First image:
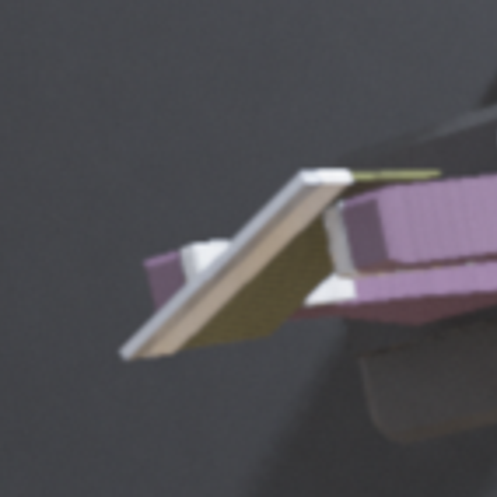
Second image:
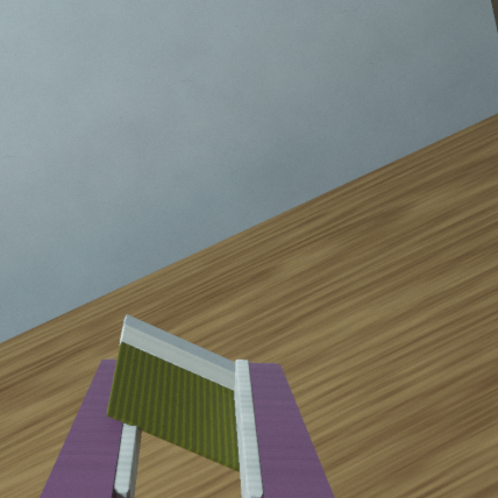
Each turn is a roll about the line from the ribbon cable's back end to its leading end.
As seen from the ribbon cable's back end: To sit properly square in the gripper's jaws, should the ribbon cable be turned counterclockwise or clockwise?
Counterclockwise
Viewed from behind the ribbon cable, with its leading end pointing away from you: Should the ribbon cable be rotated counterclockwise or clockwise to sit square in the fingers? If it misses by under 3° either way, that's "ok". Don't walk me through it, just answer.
Counterclockwise
